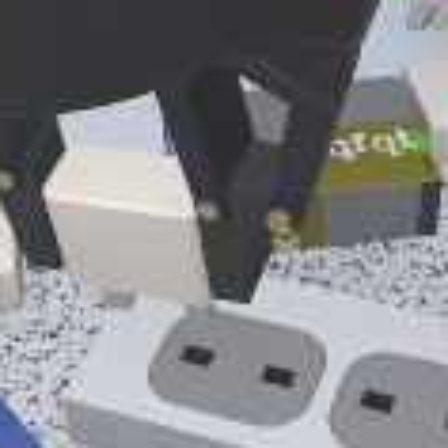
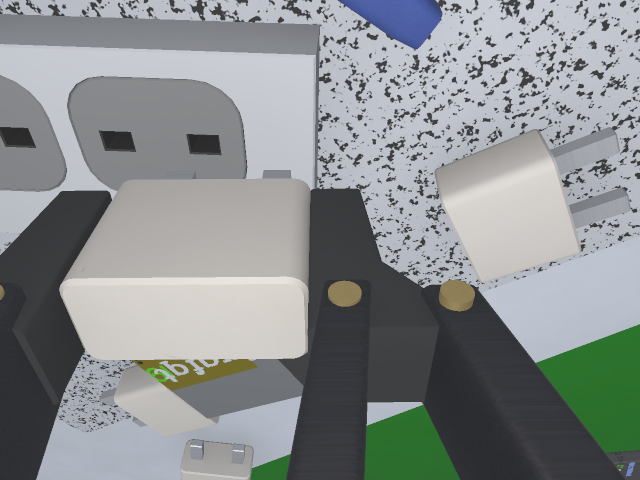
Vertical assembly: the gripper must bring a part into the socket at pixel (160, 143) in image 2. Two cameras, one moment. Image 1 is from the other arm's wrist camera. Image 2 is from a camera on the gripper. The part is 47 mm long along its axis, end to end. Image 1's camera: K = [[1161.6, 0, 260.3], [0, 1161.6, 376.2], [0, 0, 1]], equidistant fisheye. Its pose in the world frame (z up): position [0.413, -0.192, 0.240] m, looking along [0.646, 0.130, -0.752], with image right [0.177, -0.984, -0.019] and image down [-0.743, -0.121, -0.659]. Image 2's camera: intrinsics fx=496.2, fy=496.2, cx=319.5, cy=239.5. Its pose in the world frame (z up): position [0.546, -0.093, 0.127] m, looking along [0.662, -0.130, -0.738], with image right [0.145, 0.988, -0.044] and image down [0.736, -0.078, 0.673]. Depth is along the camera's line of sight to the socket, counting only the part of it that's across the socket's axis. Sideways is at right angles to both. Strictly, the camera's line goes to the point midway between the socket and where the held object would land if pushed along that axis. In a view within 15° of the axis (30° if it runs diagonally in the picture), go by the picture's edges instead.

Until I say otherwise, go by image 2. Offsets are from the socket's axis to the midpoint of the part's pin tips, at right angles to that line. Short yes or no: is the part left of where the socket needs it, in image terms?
No

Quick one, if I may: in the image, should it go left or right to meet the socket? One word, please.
left

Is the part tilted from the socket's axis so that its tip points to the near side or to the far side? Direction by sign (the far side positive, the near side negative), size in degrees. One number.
+6

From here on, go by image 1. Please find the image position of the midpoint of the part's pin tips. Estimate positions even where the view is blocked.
(161, 312)

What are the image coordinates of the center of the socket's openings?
(237, 365)

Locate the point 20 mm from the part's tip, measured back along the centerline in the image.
(148, 258)

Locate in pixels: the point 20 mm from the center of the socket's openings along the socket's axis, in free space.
(234, 310)

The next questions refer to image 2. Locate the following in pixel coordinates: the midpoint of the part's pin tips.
(230, 176)

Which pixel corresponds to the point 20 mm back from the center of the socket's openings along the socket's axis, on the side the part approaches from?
(135, 190)

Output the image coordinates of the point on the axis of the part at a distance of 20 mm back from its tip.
(217, 226)

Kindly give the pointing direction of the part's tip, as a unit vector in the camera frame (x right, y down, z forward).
[0.00, -0.60, 0.80]

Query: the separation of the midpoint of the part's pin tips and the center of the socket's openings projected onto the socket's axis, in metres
0.0127 m

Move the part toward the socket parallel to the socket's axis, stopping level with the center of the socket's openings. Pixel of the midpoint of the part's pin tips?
(239, 147)

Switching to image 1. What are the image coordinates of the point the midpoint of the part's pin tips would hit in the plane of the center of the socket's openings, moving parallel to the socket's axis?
(165, 346)
